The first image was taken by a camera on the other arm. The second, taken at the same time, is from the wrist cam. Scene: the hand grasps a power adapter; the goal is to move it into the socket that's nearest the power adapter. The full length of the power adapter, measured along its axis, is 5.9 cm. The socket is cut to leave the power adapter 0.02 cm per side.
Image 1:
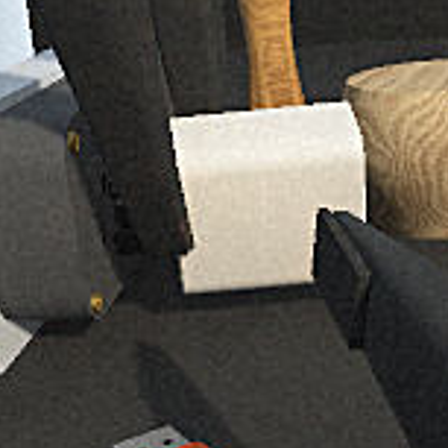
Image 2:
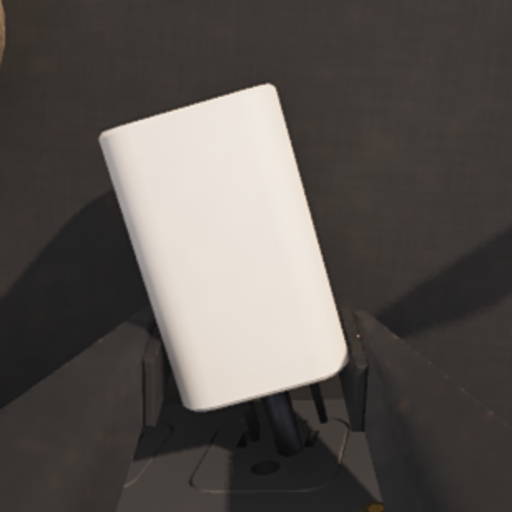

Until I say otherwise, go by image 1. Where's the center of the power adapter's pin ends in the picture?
(113, 212)
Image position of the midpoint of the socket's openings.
(107, 207)
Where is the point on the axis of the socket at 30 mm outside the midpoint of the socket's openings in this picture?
(227, 201)
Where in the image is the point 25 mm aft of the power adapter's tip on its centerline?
(216, 203)
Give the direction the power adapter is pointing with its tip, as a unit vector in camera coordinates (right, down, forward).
[-0.99, 0.10, 0.13]
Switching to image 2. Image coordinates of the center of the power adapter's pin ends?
(290, 437)
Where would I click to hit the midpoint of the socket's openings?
(272, 451)
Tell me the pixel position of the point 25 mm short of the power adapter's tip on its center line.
(251, 304)
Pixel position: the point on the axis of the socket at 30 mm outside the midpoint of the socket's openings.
(251, 289)
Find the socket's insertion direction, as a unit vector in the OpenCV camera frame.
[0.12, 0.97, 0.23]
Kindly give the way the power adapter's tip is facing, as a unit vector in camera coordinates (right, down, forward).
[0.27, 0.94, 0.18]
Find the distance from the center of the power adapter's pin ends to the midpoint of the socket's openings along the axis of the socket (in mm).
2.5
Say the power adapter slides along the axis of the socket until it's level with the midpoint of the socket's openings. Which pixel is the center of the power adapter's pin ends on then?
(292, 450)
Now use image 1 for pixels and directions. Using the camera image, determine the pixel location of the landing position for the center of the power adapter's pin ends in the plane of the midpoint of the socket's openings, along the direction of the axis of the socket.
(103, 213)
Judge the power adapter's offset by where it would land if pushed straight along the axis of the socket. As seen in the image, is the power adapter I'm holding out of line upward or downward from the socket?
downward
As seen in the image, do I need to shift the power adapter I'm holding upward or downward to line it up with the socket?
upward
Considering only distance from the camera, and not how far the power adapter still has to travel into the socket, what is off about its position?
It is too close to the camera
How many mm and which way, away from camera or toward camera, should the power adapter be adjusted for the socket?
3.4 mm away from the camera.
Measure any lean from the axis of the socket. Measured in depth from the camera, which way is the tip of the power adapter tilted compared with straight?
Toward the camera
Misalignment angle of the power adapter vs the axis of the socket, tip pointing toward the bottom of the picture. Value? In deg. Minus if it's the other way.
2
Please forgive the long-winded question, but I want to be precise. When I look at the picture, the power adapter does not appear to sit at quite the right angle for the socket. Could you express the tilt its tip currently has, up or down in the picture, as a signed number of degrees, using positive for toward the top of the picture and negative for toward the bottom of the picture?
-2°
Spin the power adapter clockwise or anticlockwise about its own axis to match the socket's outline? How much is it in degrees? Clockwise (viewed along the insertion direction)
12 degrees clockwise
